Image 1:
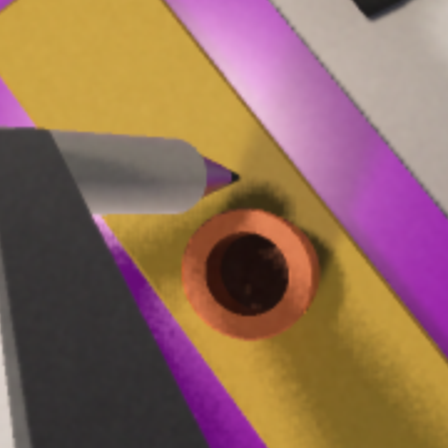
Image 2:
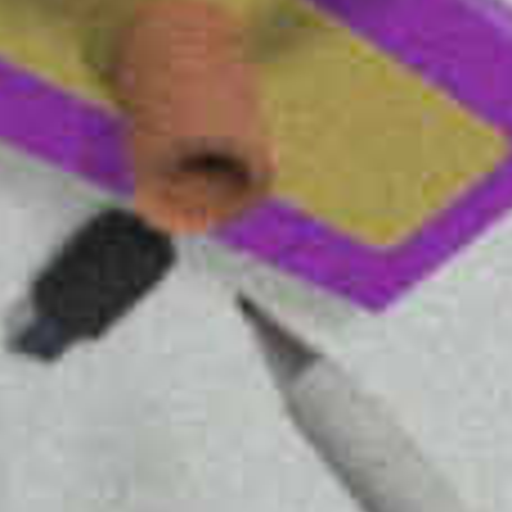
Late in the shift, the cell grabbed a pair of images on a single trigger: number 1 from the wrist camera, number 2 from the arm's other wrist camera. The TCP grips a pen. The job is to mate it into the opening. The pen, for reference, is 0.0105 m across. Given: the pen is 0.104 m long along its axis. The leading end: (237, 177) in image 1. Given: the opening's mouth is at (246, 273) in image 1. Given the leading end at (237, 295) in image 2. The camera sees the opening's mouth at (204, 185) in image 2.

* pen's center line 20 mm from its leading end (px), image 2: (311, 385)
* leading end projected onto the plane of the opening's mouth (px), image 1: (241, 179)
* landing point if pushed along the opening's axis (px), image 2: (227, 250)
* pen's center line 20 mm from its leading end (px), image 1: (176, 175)
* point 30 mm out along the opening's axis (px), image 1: (229, 277)
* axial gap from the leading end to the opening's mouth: 8 mm
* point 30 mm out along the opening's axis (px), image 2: (243, 358)
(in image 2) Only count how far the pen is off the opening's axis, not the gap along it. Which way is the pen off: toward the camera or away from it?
Away from the camera, 14 mm.
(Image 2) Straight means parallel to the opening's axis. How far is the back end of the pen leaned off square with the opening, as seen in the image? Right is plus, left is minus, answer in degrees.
20°
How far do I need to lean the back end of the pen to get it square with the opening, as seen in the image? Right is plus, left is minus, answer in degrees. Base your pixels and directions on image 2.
-20°
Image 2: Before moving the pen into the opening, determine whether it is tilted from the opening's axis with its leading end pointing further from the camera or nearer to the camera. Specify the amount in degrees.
3 deg further
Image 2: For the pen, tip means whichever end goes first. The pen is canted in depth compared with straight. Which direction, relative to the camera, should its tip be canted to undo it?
Toward the camera
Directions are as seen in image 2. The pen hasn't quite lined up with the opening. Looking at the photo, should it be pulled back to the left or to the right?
It should be pulled back to the left.
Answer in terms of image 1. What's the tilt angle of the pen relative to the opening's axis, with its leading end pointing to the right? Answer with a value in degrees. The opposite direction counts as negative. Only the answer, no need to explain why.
20
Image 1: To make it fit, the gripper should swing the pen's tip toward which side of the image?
Left
